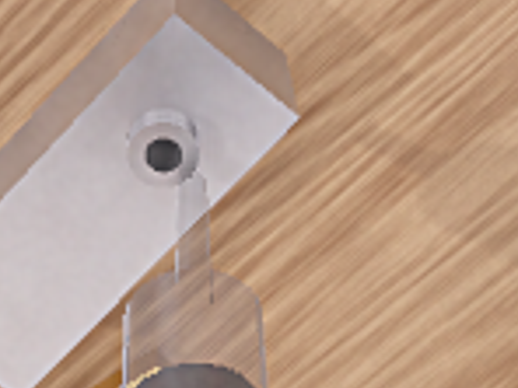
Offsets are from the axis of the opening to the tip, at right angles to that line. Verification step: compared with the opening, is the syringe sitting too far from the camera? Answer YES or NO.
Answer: YES
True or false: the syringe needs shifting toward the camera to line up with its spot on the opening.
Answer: True
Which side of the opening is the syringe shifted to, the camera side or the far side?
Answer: The far side, 3.1 mm.
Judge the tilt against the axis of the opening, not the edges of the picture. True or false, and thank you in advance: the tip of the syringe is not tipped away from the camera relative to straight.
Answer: True
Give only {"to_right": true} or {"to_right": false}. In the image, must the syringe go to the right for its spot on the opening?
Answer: {"to_right": false}
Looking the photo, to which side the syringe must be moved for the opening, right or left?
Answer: Left
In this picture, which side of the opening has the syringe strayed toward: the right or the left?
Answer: It has strayed toward the right.
